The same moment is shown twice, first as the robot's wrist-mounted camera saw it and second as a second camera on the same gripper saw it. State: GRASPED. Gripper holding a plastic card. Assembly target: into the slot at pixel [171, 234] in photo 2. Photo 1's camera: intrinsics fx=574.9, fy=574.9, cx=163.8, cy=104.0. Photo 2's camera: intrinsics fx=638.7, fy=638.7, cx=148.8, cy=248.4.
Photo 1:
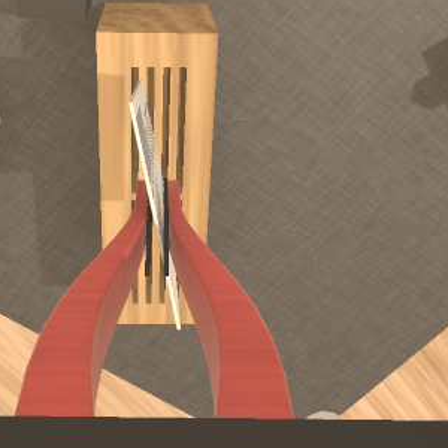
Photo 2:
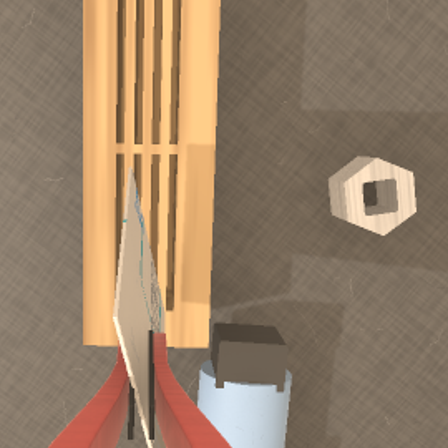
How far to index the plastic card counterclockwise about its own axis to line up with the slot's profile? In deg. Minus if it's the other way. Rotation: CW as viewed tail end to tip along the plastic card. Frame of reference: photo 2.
-12

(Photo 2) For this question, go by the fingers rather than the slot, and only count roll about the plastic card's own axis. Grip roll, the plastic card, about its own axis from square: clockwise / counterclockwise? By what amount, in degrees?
counterclockwise, 13°

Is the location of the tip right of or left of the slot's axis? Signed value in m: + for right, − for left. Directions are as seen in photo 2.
-0.008

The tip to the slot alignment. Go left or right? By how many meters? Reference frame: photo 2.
right, 0.008 m

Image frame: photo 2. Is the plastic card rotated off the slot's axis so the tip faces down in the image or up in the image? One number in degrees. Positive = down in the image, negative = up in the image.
-17
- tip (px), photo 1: (155, 149)
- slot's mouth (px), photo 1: (134, 133)
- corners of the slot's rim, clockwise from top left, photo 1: (131, 66), (138, 67), (138, 193), (131, 193)
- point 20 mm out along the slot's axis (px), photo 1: (133, 156)
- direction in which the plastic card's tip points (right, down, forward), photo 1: [-0.01, -0.10, 0.99]
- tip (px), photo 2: (147, 243)
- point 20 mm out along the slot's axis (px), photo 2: (172, 243)
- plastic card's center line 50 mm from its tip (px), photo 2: (146, 328)
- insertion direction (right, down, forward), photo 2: [0.01, -0.17, 0.99]
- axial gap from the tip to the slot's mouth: 0.016 m
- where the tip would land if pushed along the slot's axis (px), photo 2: (148, 236)
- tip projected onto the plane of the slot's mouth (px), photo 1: (155, 131)
